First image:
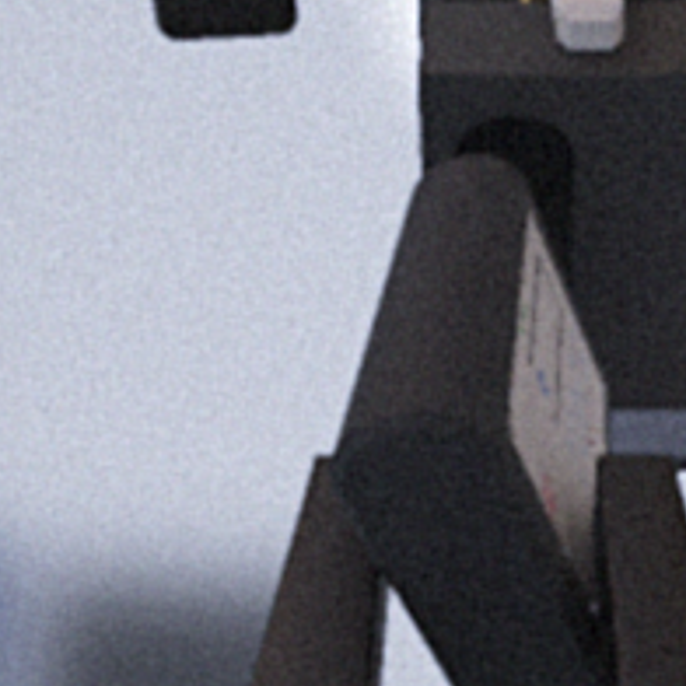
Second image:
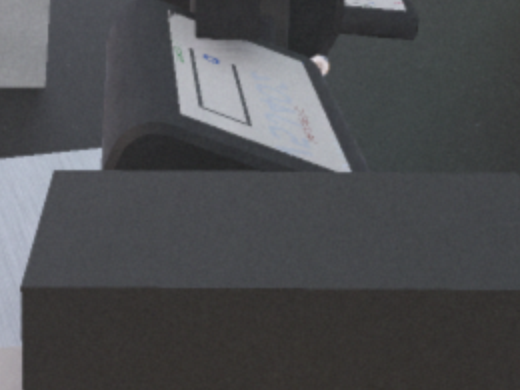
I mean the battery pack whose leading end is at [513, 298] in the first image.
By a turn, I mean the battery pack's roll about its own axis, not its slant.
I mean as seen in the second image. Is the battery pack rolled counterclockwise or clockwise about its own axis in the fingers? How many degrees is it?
Clockwise, 22°
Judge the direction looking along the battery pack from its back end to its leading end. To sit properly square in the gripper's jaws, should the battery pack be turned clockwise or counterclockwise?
Clockwise
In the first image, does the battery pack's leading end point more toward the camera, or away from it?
Away
